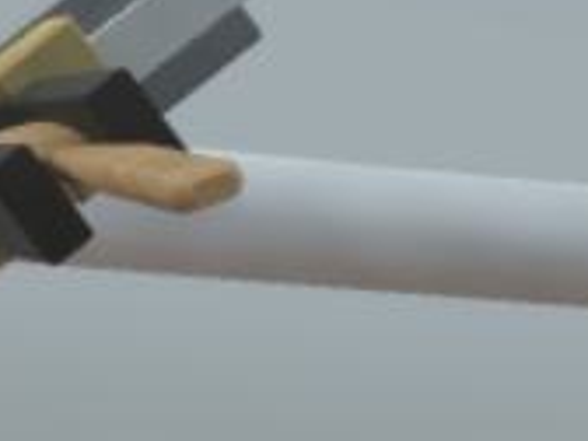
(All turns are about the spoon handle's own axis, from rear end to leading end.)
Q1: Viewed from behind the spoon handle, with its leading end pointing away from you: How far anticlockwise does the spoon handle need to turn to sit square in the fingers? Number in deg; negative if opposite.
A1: -20
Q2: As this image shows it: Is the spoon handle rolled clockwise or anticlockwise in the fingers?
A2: Clockwise
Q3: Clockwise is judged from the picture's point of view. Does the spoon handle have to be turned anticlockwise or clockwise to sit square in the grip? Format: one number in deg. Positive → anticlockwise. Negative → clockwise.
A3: 20
